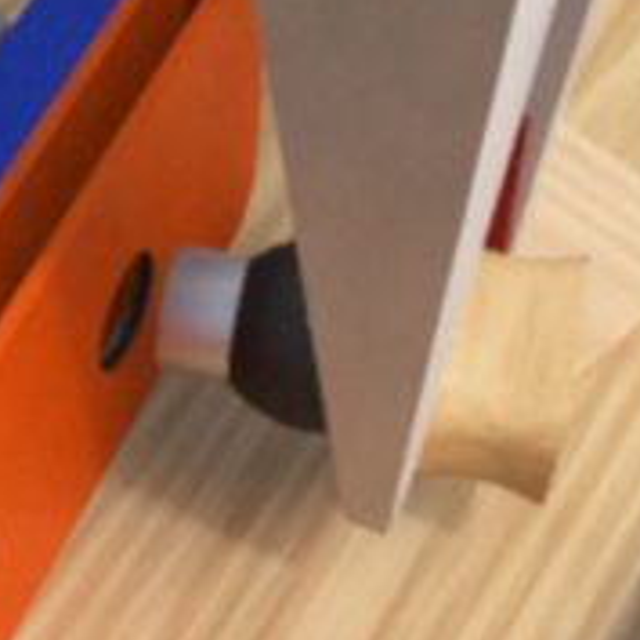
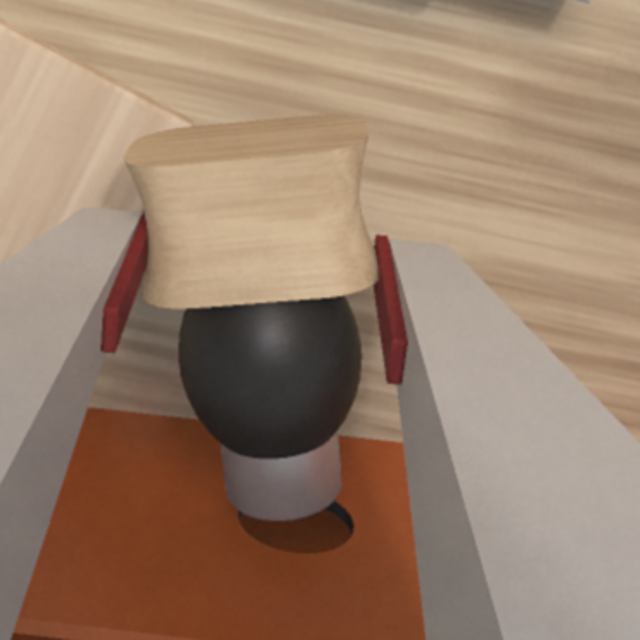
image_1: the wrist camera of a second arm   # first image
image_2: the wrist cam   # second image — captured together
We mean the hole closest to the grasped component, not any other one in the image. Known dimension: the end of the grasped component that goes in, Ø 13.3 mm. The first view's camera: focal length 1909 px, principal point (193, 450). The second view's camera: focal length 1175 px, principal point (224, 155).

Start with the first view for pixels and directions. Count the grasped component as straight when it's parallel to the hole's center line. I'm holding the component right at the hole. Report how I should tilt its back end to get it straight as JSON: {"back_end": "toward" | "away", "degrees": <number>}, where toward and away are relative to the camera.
{"back_end": "toward", "degrees": 7}

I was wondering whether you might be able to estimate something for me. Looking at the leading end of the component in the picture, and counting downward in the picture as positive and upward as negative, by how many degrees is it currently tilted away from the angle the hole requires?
+9°

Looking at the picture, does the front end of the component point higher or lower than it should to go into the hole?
lower

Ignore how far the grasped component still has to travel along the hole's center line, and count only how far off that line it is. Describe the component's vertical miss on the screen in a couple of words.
Too far up

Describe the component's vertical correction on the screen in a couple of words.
Move it down
